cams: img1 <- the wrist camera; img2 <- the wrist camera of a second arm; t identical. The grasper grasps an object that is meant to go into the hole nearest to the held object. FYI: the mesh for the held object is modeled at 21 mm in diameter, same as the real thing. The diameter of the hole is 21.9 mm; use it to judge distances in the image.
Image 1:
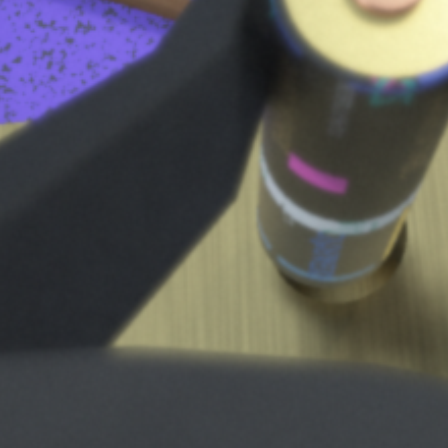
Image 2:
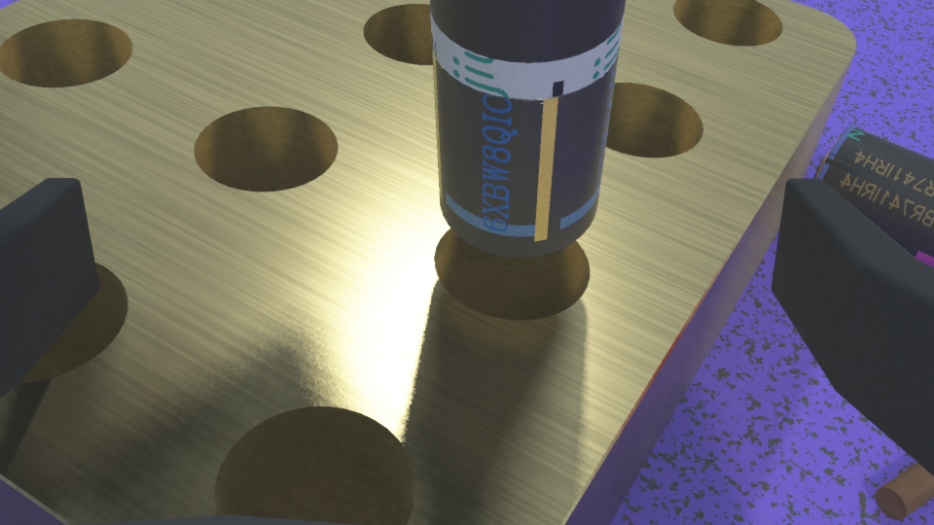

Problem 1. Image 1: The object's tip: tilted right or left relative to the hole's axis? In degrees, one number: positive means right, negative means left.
-8

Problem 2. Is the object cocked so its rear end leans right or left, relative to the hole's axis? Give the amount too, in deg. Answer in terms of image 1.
right, 8°

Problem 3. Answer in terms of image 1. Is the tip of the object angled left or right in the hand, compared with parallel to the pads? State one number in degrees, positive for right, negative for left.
-9

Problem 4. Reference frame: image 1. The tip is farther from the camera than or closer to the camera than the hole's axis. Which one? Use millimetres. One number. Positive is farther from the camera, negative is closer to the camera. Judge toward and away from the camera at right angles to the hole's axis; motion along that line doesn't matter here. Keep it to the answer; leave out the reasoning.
-0.8

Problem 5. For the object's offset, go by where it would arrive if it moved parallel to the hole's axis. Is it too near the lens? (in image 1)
Yes

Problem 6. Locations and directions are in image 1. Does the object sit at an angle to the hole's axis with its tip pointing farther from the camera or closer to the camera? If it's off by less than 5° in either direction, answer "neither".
neither

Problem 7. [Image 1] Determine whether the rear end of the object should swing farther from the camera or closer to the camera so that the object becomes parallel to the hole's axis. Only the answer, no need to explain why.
farther
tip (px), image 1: (327, 218)
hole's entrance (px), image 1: (337, 233)
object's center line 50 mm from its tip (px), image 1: (363, 75)
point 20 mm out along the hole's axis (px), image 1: (328, 190)
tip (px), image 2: (518, 199)
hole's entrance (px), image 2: (512, 262)
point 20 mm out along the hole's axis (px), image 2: (530, 147)
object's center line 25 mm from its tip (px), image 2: (524, 46)
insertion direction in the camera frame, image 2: [-0.08, 0.72, 0.69]
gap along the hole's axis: 10.6 mm
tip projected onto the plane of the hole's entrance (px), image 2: (509, 256)
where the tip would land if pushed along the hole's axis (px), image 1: (332, 239)
